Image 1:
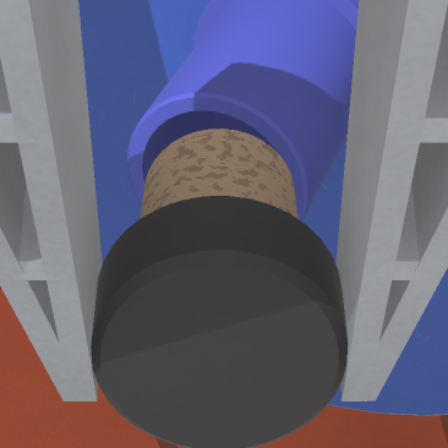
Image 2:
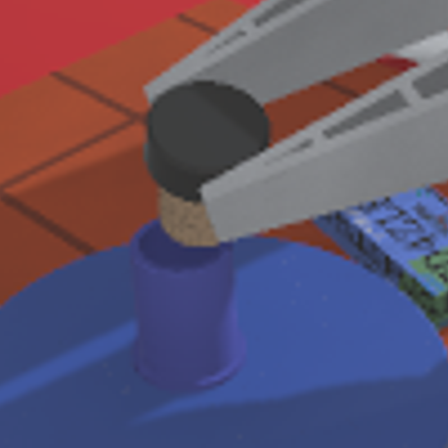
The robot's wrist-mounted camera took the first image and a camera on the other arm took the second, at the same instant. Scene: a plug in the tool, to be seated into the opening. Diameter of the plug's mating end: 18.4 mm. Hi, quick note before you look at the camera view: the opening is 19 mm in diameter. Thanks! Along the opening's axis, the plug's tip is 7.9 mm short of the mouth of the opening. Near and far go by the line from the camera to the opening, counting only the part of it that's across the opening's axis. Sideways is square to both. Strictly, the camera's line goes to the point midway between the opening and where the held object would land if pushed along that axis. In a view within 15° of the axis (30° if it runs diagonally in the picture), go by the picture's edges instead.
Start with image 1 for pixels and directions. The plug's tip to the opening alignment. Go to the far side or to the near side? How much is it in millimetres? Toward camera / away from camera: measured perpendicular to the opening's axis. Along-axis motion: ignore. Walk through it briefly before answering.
Image 1: tip at (219, 194), opening at (215, 181)
Image 2: tip at (198, 215), opening at (180, 242)
Let g be the gap along the axis, d the offset away from image 1's camera, and s the offset to the right in image 1
s ≈ 1.2 mm
In image 1 it looks 1.0 mm out along the axis: 0.59 g + 0.81 d = 1.0
In image 2 it looks 5.5 mm out along the axis: 0.81 g + 0.07 d - 0.58 s = 5.5
Solving: g = 8.0 mm, d = -4.6 mm
So: far side, 4.6 mm
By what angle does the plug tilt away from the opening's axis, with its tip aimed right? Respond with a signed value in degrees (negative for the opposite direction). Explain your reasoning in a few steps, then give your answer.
Tip at (219, 194)
30 mm back along its center line: (219, 359)
If it were straight, that would be at (124, 347)
The difference has a component of 85.9 px right
At about 9.98 px/mm, that's 85.9 / 9.98 = 8.6 mm
Its back end leans asin(8.6 / 30) = 17° that way, so its tip points left
So: -17
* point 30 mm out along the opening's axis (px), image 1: (125, 324)
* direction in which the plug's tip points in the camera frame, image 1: [-0.01, -0.67, 0.74]
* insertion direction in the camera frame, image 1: [0.31, -0.63, 0.71]
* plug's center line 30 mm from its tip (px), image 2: (208, 125)
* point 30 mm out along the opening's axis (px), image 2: (171, 127)
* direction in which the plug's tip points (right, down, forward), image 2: [-0.07, 0.66, 0.75]
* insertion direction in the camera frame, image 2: [0.06, 0.85, 0.53]
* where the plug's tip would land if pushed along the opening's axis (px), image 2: (200, 245)
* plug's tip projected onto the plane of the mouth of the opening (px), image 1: (240, 160)
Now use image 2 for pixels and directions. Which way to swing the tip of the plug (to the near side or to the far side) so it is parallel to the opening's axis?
near side
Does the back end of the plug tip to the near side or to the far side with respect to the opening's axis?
near side
